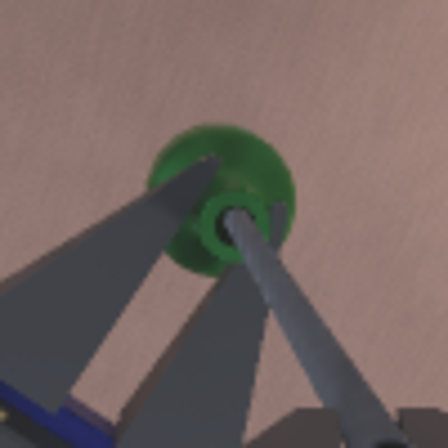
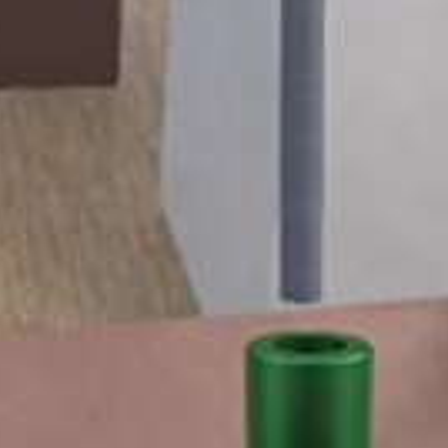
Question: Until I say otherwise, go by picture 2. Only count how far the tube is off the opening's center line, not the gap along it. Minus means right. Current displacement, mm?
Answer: 0.9 mm
